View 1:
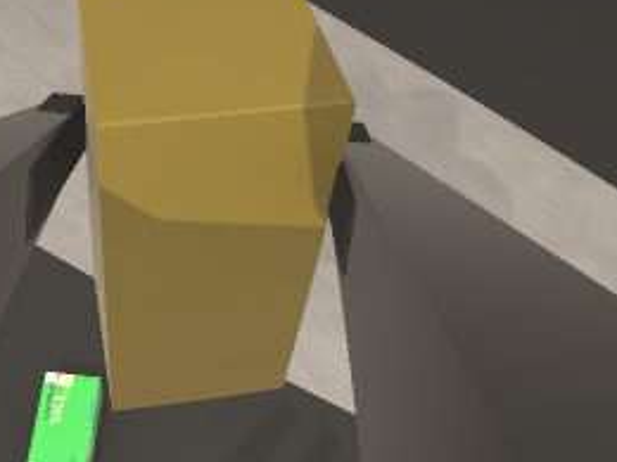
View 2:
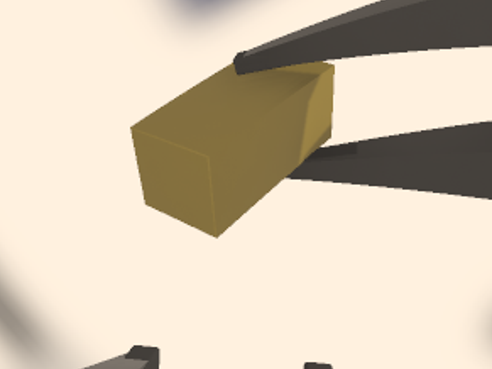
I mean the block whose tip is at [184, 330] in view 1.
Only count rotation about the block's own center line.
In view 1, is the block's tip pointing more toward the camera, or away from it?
Away
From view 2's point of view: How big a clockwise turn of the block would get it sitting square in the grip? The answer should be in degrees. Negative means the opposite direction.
-16
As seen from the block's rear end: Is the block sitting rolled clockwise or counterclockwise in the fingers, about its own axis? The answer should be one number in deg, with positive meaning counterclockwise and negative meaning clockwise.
16
